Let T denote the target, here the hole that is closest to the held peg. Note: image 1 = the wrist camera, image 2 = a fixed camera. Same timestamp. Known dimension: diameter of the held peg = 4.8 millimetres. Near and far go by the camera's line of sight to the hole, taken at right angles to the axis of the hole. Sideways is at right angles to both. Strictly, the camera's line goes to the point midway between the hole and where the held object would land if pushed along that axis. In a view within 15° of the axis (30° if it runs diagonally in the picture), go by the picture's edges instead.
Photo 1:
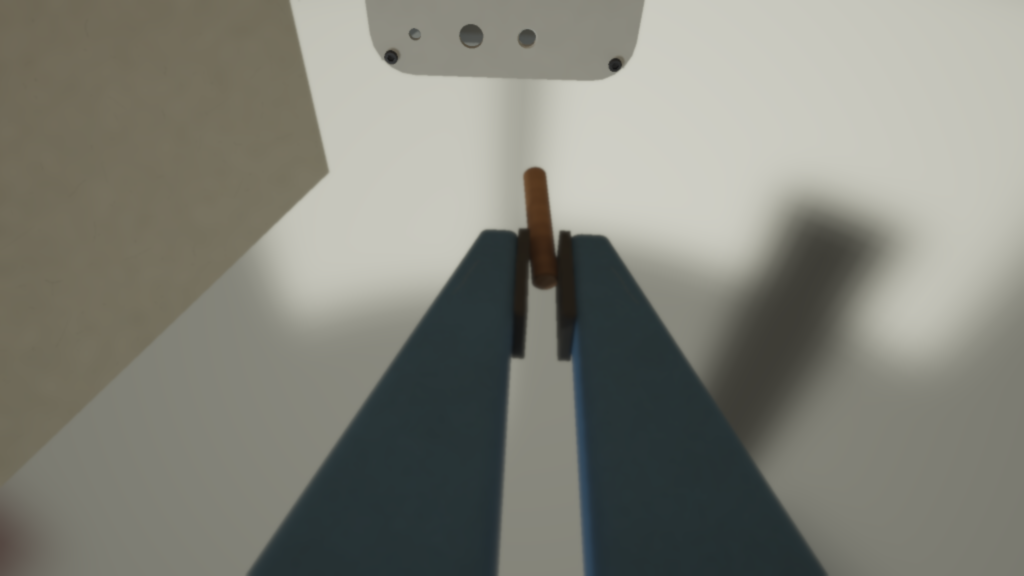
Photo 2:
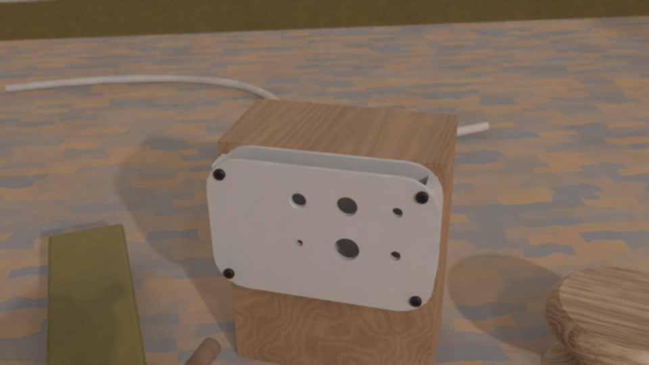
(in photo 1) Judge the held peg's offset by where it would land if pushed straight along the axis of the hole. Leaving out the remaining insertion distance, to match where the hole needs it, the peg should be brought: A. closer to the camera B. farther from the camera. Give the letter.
B
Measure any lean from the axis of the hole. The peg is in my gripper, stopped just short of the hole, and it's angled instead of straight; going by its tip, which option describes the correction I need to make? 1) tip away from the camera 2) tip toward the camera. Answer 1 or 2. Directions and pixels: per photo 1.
1
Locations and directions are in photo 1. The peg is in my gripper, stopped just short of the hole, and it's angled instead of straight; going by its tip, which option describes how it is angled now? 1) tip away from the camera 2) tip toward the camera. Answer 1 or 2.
2
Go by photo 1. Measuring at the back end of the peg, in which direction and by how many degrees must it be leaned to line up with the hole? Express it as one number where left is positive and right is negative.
+1.9°
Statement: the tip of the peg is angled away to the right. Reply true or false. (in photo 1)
false
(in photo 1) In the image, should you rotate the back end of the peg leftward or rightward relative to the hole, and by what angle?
Leftward, 1.9°
